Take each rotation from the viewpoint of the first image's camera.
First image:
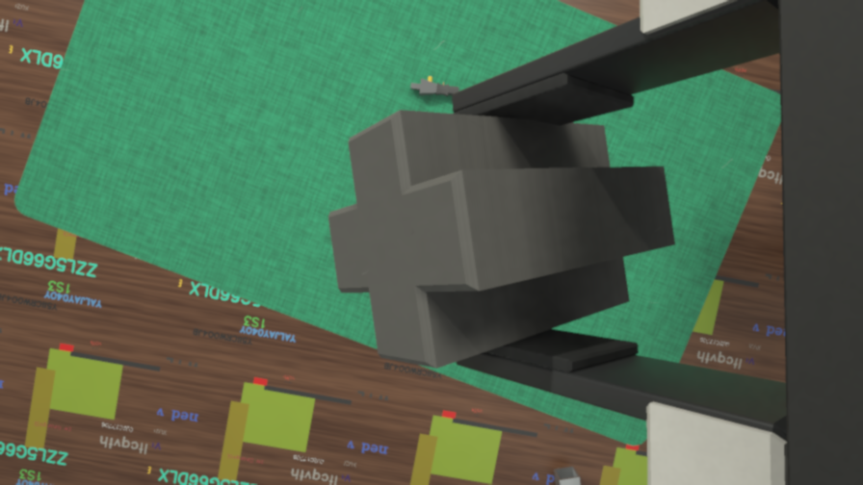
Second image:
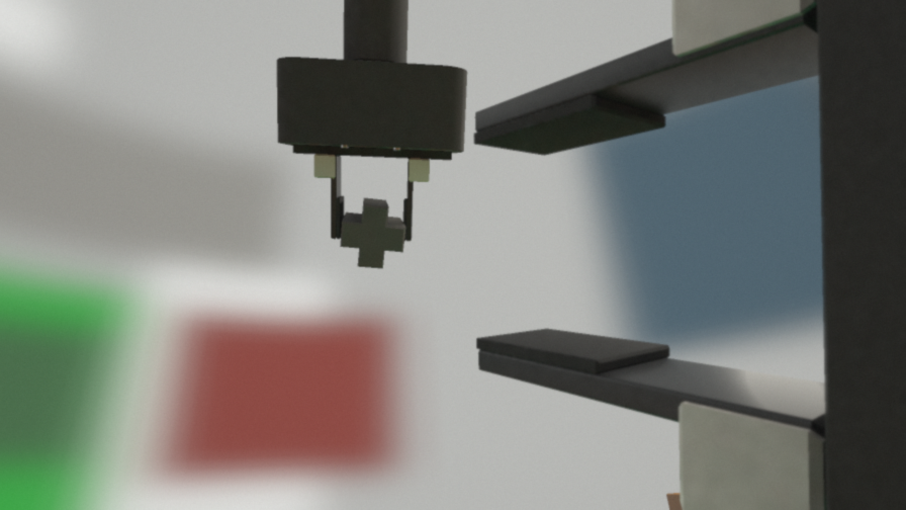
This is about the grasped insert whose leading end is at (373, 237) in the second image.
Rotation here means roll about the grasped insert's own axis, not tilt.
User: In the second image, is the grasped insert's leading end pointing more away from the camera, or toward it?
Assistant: toward
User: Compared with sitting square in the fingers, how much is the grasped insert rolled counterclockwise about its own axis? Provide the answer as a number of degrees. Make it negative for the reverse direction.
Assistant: 4
